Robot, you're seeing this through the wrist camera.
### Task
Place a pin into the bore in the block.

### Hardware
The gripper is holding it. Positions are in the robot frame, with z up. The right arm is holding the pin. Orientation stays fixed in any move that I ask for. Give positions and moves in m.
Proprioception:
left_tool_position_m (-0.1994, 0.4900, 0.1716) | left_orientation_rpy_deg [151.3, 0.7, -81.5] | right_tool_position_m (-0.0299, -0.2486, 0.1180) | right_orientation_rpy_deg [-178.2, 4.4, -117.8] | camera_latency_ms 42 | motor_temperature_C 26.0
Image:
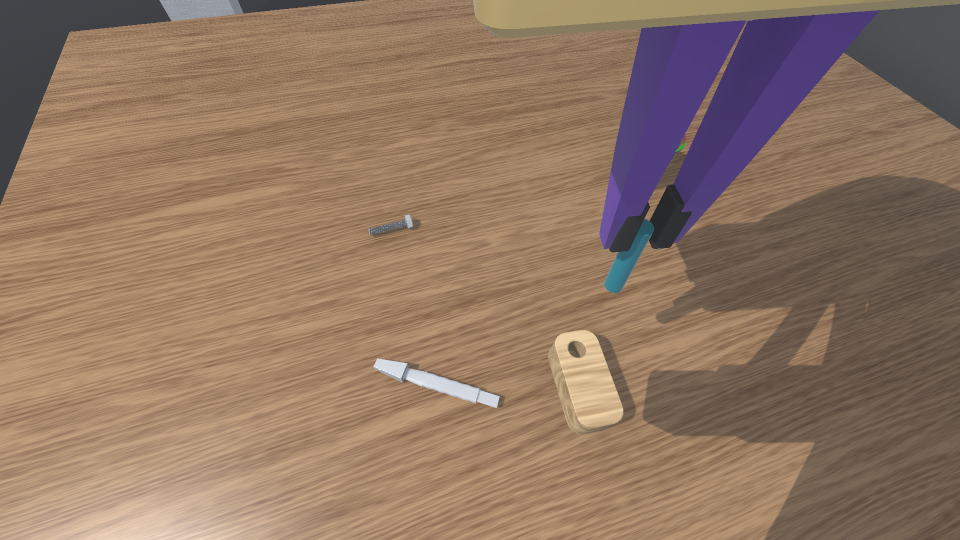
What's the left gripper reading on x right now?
-0.1994 m

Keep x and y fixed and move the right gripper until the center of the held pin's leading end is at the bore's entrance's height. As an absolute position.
(-0.0299, -0.2486, 0.0543)
